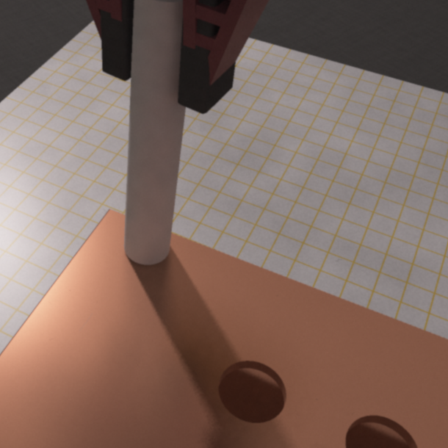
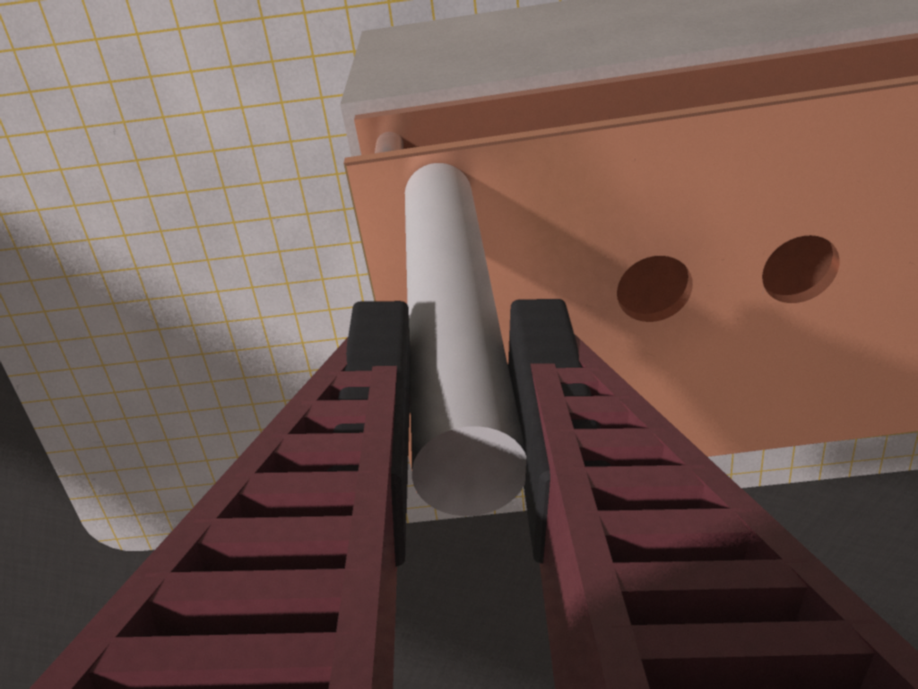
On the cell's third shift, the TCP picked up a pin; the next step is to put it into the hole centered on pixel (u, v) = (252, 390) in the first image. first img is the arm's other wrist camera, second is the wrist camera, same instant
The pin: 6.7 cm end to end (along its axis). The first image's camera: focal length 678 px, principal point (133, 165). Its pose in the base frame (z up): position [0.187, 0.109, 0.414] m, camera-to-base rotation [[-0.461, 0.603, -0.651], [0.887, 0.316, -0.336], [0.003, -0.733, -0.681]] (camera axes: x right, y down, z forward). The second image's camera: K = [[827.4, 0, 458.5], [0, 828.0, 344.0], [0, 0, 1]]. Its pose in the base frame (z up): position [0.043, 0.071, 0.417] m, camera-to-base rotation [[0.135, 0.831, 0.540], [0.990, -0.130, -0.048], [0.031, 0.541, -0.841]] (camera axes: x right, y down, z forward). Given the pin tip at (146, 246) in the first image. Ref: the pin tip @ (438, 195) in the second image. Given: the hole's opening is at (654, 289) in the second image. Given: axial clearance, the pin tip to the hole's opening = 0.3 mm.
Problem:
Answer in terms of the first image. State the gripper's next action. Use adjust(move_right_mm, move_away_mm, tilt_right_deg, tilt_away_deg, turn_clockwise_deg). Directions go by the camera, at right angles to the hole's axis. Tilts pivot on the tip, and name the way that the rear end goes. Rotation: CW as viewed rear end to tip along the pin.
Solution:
adjust(25.4, -32.6, -2, 0, 0)
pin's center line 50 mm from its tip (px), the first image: (160, 70)
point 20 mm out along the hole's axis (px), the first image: (266, 332)
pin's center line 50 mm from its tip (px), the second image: (458, 369)
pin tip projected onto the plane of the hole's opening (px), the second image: (438, 194)
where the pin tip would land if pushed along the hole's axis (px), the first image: (146, 247)
